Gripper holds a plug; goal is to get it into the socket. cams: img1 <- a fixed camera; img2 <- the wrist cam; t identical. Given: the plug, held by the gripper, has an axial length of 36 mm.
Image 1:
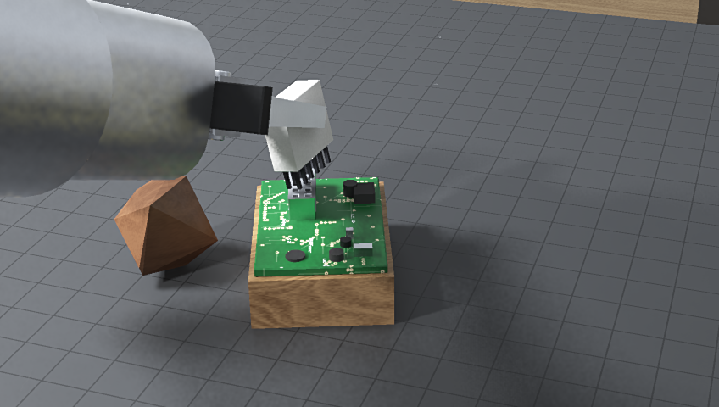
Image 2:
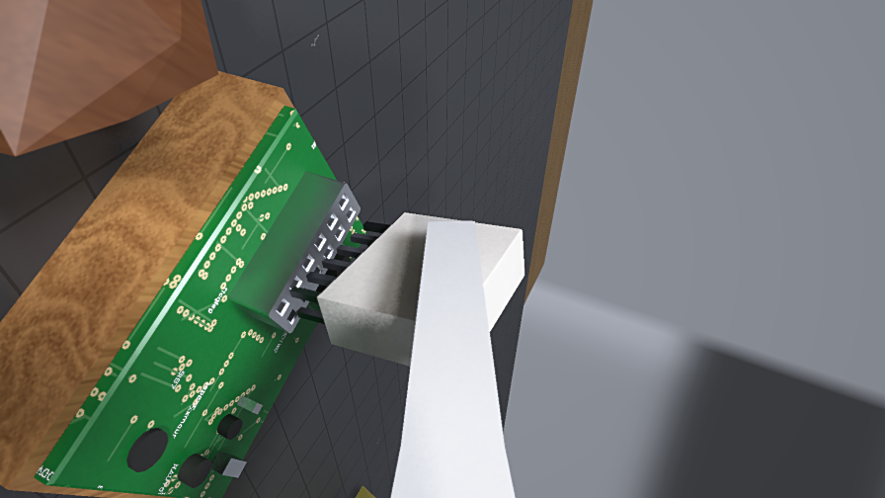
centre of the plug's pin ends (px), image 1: (309, 175)
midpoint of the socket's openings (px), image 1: (302, 181)
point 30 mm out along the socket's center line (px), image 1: (299, 115)
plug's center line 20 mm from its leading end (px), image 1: (298, 131)
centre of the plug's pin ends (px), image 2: (334, 266)
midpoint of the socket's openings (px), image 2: (318, 257)
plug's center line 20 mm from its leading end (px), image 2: (416, 282)
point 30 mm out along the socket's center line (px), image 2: (449, 306)
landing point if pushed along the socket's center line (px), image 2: (324, 262)
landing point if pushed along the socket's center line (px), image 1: (309, 180)
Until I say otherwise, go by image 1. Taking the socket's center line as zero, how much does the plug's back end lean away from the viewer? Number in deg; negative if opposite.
5
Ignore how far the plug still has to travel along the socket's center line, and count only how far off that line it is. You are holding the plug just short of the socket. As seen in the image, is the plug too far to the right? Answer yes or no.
Yes
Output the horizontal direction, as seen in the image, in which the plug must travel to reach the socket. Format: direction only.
left
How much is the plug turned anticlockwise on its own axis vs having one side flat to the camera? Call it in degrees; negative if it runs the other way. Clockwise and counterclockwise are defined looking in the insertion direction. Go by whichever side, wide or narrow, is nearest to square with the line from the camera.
-34
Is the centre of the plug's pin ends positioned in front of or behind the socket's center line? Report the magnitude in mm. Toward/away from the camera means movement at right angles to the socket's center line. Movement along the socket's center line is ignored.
behind, 0.3 mm
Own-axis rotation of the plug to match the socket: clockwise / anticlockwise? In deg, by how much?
anticlockwise, 28°
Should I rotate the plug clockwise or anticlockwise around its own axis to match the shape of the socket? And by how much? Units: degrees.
anticlockwise, 28°
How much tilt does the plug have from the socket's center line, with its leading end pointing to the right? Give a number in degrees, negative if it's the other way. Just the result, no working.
11
